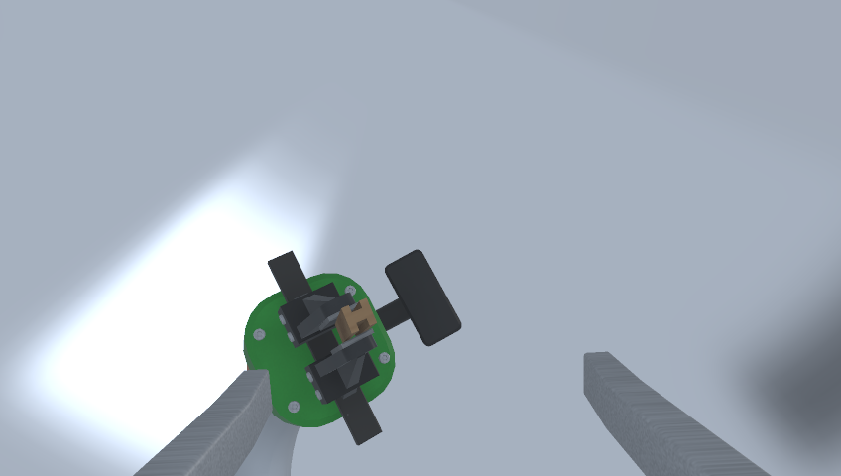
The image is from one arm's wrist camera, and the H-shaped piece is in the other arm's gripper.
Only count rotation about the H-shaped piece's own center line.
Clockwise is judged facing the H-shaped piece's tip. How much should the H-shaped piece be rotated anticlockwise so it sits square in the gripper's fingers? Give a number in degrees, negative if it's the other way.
4.0
